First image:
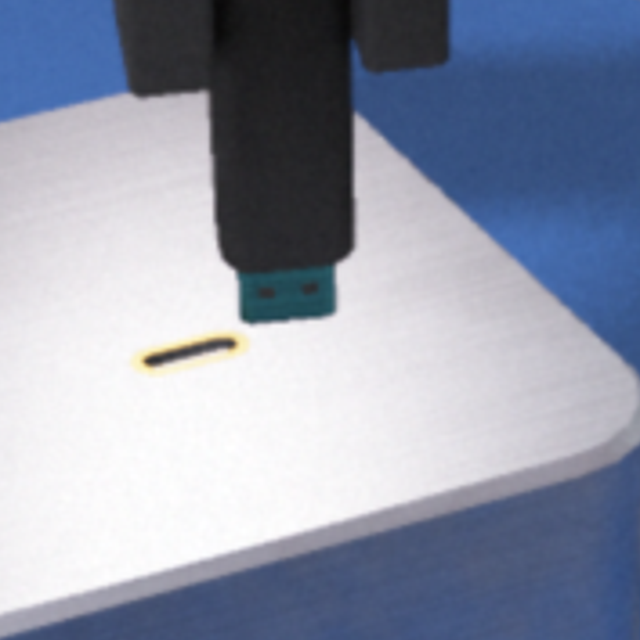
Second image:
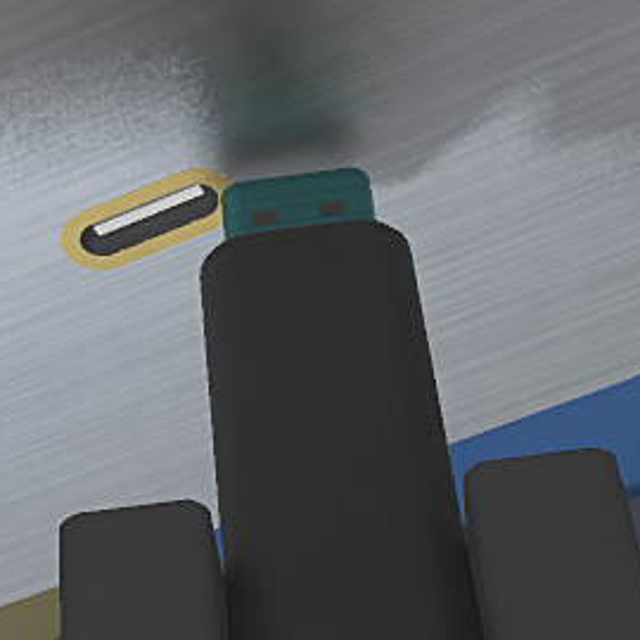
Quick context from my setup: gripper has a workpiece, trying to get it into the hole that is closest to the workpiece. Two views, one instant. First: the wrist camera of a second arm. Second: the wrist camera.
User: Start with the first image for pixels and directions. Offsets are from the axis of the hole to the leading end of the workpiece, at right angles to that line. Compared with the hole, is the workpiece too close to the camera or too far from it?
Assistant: Too far
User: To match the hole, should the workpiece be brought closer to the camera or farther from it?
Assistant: Closer
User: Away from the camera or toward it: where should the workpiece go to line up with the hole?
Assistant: Toward it
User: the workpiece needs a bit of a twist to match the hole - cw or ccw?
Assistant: ccw
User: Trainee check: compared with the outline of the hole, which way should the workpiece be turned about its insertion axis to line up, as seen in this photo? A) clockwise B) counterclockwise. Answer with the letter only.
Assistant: B
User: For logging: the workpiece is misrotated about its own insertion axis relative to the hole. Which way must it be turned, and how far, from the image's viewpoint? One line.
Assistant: counterclockwise 18 degrees
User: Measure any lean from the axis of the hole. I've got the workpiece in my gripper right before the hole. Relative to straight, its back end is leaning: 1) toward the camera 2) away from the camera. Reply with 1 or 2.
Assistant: 1
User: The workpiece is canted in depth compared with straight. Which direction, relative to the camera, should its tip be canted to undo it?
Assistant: Toward the camera
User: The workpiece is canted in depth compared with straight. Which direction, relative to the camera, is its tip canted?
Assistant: Away from the camera
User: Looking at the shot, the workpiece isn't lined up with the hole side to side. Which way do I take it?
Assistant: Left
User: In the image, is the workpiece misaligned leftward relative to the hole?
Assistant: No
